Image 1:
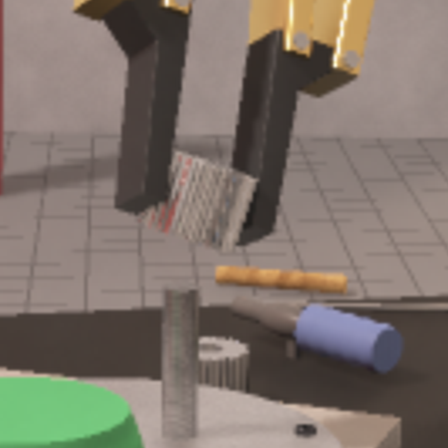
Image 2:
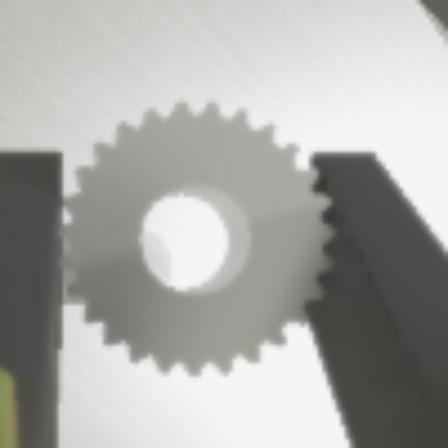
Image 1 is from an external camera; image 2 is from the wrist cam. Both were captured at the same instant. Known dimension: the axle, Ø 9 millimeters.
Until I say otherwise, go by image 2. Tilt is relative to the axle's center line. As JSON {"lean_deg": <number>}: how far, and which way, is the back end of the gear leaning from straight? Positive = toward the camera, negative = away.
{"lean_deg": 19}
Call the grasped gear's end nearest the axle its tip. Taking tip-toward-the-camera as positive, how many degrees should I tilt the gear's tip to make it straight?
19 degrees
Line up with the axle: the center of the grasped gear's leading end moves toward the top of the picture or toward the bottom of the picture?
down
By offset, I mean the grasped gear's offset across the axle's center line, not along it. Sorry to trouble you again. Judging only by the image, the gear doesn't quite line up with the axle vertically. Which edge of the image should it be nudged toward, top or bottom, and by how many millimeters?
Bottom, 2.5 mm
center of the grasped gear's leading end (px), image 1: (186, 236)
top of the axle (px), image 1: (181, 286)
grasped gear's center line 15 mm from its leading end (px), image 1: (206, 177)
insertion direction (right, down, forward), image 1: [-0.03, 0.94, 0.34]
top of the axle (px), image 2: (135, 268)
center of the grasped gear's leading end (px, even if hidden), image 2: (180, 242)
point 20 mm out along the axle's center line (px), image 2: (211, 266)
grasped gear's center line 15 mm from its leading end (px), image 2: (192, 240)
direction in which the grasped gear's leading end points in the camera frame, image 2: [0.00, -0.01, 1.00]
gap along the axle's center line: 13.0 mm
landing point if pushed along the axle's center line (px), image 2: (133, 245)
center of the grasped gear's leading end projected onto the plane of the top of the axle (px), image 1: (185, 288)
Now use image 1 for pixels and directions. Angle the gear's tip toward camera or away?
away
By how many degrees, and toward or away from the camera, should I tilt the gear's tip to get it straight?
8 degrees, away from the camera.
